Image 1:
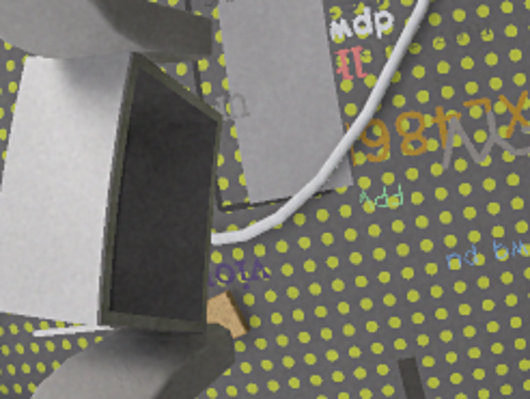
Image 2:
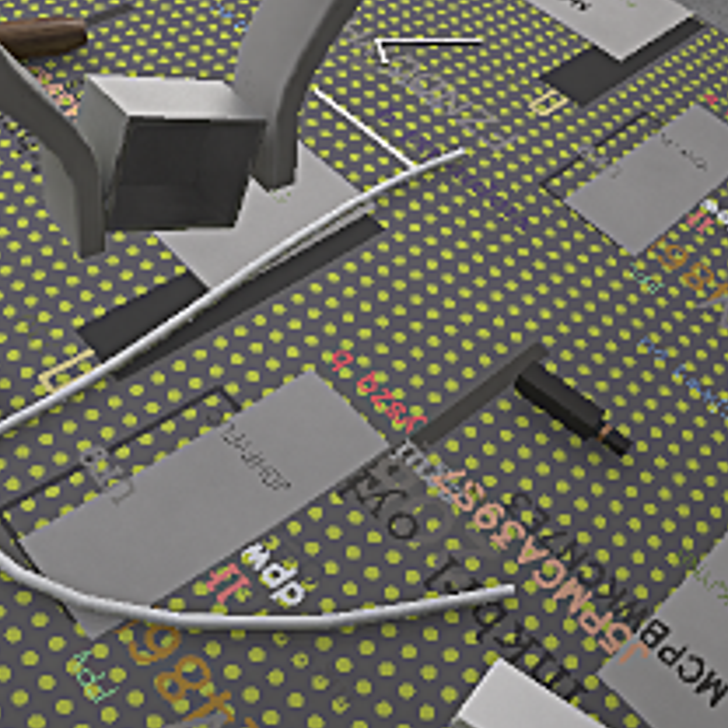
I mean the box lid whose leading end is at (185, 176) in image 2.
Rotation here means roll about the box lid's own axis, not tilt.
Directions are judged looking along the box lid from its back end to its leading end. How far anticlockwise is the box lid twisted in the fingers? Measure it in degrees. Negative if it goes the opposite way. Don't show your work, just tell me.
19

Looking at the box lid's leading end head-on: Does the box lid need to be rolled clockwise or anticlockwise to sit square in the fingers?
Anticlockwise

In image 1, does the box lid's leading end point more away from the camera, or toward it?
Toward

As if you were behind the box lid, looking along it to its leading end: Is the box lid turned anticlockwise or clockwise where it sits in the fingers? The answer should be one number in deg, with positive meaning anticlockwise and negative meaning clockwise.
19

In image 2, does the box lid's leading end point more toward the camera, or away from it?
Toward
